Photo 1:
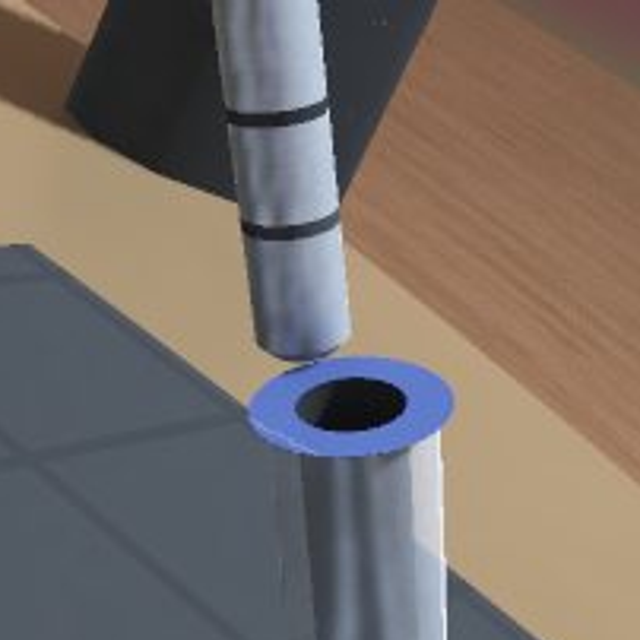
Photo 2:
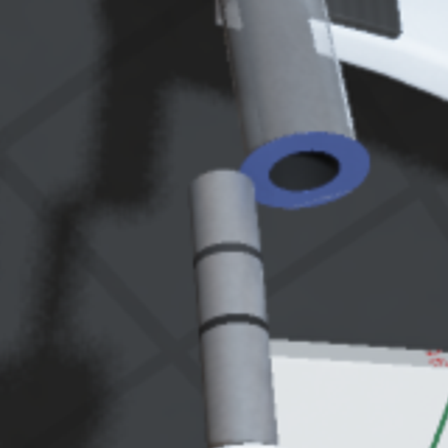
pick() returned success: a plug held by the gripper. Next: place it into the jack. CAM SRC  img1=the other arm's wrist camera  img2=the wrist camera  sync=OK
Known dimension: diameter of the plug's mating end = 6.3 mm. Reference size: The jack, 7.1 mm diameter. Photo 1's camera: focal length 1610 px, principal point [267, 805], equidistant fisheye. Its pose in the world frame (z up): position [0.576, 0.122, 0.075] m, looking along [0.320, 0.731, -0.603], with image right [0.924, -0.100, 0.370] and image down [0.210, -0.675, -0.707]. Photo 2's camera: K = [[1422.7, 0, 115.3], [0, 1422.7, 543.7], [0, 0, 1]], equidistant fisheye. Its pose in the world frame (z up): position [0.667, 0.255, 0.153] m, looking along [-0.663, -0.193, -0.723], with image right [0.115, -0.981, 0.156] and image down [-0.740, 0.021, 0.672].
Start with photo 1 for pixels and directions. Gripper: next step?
Tilt the plug's back end 3 degrees nearer to the camera, pivoting on its tip. Move the plug 3 mm to the right and 8 mm nearer to the camera. Then slide it straight in.
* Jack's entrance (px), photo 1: [351, 404]
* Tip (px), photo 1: [304, 348]
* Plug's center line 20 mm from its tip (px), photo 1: [271, 60]
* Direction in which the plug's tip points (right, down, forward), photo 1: [0.11, 0.75, 0.65]
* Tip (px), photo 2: [220, 180]
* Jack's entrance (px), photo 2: [304, 171]
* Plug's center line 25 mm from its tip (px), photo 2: [240, 414]
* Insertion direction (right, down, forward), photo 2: [-0.09, -0.94, 0.34]
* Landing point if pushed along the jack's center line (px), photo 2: [220, 178]
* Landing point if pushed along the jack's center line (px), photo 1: [304, 351]
